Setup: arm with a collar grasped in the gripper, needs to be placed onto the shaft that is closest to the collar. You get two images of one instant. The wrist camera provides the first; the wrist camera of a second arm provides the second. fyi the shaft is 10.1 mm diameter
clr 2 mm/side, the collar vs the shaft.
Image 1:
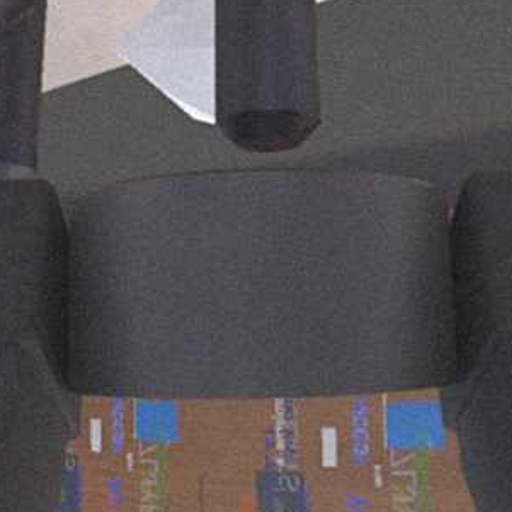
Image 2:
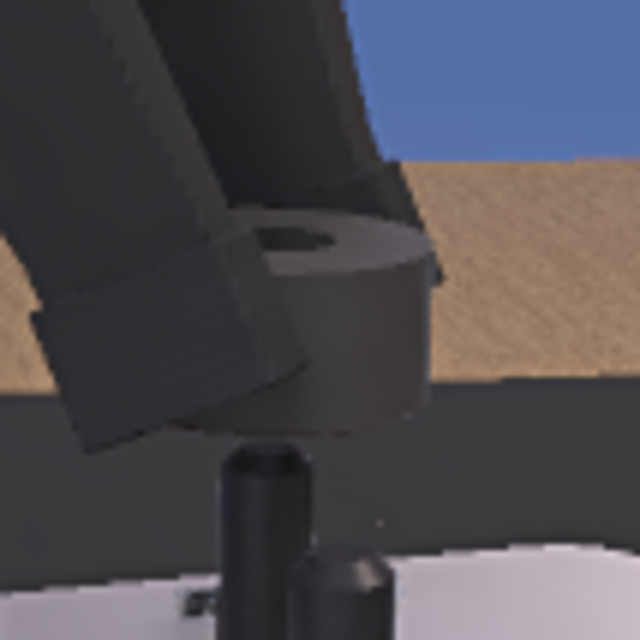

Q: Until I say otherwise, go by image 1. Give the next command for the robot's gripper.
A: It's lined up and straight, so guide it straight on.
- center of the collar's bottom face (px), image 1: [258, 208]
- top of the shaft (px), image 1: [268, 144]
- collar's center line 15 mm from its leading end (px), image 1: [262, 370]
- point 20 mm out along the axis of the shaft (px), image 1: [273, 359]
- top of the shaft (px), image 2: [267, 446]
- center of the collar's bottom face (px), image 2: [265, 393]
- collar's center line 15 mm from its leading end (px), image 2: [269, 255]
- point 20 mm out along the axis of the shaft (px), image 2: [272, 263]
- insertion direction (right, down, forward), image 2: [-0.04, 0.98, 0.19]
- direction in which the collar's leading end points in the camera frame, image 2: [-0.04, 0.98, 0.19]
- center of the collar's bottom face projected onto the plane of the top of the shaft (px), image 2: [264, 448]
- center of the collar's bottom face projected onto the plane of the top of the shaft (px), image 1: [257, 145]
